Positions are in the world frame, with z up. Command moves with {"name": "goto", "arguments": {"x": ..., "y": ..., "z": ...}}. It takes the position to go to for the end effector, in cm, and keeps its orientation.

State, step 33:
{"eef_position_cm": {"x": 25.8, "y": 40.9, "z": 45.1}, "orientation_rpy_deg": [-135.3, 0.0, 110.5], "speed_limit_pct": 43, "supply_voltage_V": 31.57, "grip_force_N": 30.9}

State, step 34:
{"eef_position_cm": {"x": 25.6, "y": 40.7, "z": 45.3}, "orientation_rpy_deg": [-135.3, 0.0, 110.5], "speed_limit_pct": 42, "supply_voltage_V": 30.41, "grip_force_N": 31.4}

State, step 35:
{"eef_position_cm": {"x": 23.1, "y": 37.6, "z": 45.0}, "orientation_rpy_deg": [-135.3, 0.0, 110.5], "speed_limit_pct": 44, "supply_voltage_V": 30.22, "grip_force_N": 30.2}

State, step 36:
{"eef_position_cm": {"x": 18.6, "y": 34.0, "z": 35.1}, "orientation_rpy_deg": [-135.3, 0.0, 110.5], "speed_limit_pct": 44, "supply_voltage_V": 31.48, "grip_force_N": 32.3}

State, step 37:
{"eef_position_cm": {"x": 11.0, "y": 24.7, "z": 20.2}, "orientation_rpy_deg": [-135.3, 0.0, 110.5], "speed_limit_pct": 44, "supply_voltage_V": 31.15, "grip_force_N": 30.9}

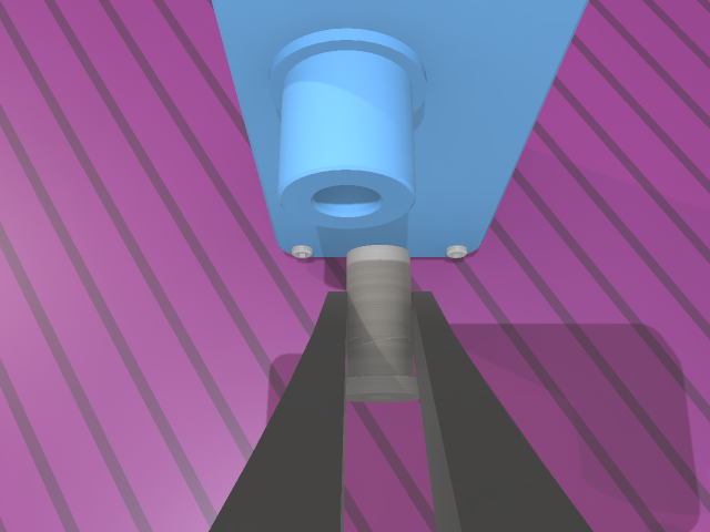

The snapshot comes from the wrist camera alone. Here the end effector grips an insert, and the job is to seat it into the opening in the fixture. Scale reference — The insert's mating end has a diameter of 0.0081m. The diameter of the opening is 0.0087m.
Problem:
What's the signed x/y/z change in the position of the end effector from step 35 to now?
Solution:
{"x": -12.1, "y": -12.9, "z": -24.8}
